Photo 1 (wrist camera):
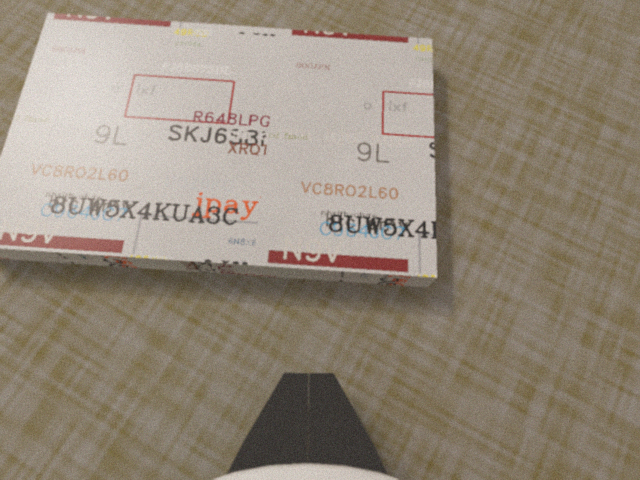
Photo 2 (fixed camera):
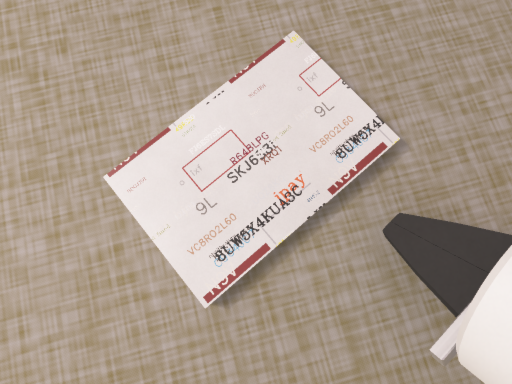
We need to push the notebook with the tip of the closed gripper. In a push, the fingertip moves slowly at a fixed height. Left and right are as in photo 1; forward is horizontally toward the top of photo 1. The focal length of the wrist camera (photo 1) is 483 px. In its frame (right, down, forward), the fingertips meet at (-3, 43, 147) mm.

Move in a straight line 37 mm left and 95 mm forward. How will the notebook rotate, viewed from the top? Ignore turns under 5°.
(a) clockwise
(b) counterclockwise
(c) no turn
c
